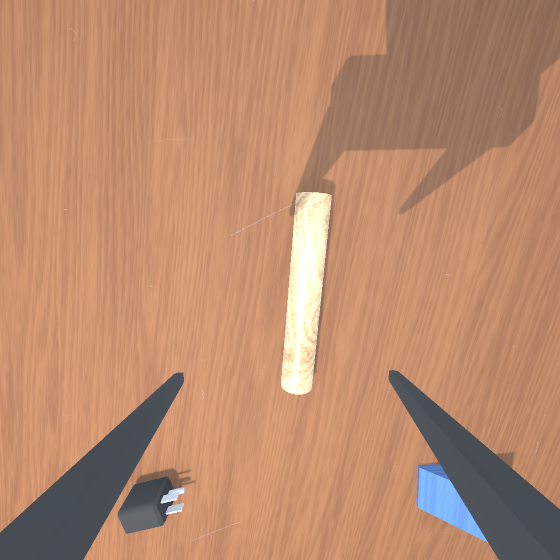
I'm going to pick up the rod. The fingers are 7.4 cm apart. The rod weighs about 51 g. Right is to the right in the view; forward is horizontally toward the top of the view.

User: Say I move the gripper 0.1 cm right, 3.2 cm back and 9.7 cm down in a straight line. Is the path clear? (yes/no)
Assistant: yes
